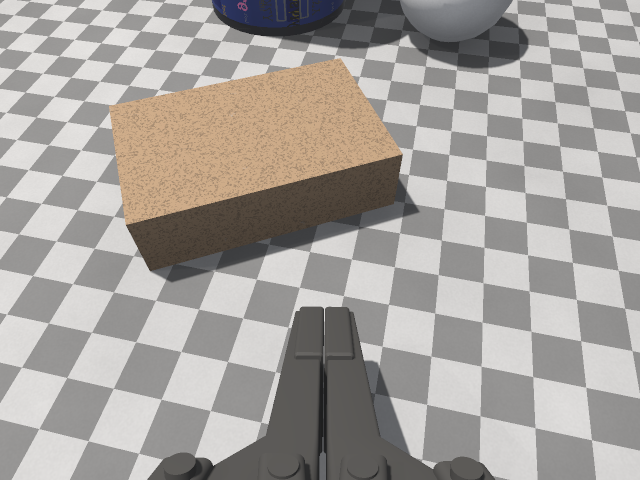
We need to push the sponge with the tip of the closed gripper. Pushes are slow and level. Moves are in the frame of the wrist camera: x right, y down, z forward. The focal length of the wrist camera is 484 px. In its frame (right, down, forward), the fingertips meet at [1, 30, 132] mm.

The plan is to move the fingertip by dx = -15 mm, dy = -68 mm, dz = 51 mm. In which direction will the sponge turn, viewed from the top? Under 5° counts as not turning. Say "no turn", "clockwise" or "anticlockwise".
anticlockwise
